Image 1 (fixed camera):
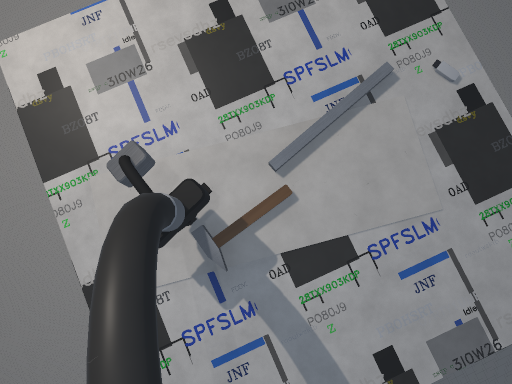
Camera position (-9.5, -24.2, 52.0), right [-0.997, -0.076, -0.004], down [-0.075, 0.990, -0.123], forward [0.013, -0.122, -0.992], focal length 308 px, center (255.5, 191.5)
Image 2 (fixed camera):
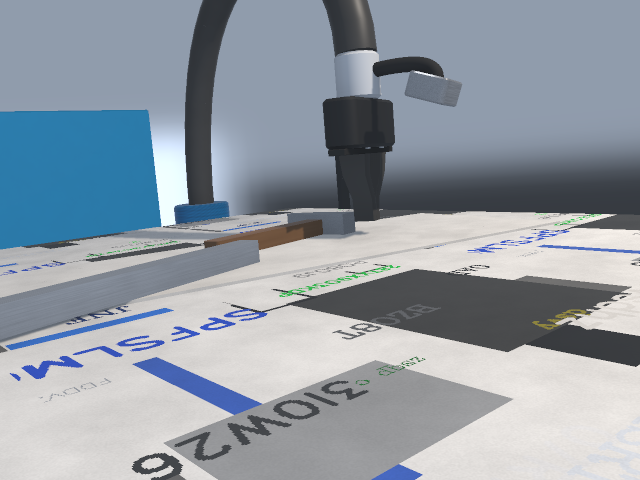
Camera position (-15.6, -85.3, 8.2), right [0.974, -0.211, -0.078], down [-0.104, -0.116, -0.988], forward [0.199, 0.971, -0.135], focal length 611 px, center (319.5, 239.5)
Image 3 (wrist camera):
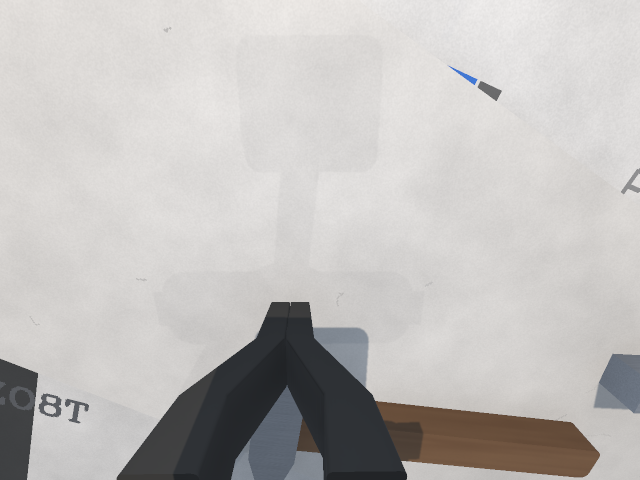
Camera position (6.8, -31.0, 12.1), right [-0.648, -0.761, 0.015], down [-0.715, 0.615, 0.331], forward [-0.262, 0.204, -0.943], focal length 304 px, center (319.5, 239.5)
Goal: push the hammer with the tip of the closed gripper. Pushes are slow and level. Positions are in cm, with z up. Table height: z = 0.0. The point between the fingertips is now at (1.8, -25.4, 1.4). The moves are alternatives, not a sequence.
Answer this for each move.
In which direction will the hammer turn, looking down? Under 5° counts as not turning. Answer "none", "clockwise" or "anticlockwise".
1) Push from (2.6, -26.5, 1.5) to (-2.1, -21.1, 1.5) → anticlockwise
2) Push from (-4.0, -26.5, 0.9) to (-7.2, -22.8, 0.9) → clockwise
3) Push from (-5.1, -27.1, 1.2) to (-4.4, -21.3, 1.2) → clockwise
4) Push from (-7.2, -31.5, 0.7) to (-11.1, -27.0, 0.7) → clockwise
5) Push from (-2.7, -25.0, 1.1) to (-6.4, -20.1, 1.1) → clockwise
